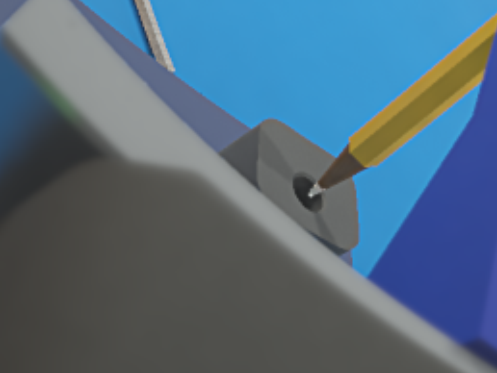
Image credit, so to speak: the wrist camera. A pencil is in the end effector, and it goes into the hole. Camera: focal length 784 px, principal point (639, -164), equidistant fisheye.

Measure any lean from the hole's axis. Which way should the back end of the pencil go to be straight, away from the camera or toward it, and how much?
Away from the camera, 3 degrees.

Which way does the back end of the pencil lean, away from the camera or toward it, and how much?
Toward the camera, 3 degrees.

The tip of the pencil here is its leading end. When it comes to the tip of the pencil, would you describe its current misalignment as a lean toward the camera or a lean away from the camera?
Away

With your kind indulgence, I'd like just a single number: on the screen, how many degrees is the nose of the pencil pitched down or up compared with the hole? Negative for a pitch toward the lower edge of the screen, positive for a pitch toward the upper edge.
-5°
